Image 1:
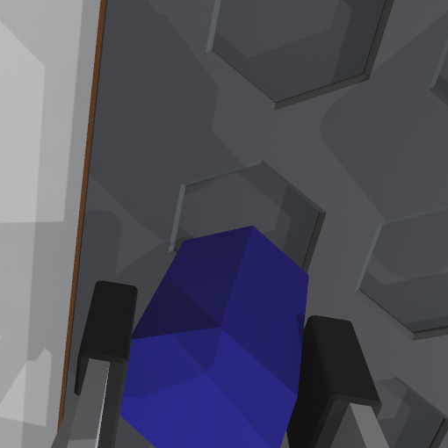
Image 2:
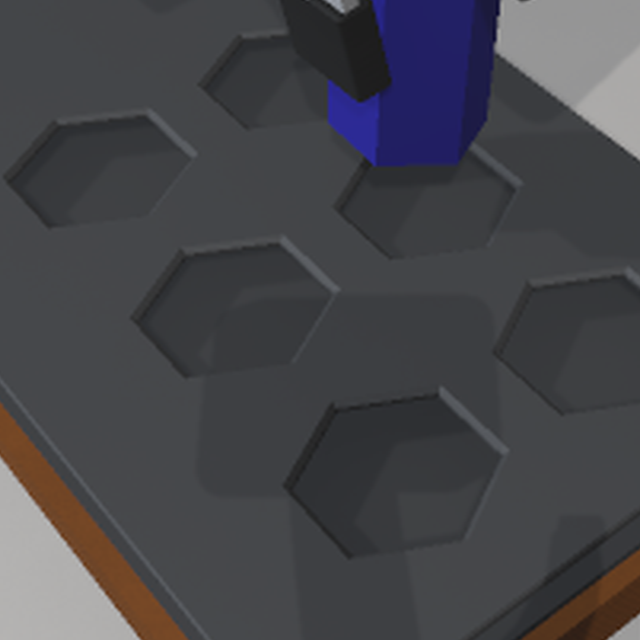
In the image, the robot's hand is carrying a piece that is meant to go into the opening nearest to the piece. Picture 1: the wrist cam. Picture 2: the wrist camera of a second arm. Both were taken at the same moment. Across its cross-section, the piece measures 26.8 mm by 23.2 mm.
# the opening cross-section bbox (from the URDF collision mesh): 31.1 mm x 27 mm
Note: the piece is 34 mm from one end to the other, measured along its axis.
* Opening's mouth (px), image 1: (243, 233)
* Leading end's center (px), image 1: (236, 287)
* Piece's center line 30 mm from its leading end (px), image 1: (205, 388)
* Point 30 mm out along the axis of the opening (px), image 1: (239, 321)
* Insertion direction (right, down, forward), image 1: [0.22, -0.42, 0.88]
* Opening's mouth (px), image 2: (429, 194)
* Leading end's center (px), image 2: (408, 121)
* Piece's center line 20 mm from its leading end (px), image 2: (415, 21)
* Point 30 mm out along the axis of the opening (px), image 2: (417, 56)
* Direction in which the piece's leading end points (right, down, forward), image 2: [-0.15, 0.72, 0.67]
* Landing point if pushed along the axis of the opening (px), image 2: (414, 182)
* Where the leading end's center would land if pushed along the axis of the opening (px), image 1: (238, 251)
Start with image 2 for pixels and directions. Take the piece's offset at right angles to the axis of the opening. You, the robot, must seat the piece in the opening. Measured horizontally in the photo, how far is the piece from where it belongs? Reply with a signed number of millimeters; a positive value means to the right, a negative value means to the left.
-2 mm
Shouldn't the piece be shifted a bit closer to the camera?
Yes
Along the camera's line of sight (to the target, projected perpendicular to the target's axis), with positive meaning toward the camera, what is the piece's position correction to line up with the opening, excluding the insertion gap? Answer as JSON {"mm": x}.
{"mm": 4}
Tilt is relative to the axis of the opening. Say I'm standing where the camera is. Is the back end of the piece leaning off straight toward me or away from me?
Away
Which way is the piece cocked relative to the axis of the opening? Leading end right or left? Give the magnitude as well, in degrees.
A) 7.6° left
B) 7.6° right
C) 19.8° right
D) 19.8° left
A
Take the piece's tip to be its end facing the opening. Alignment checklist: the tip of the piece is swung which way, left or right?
left
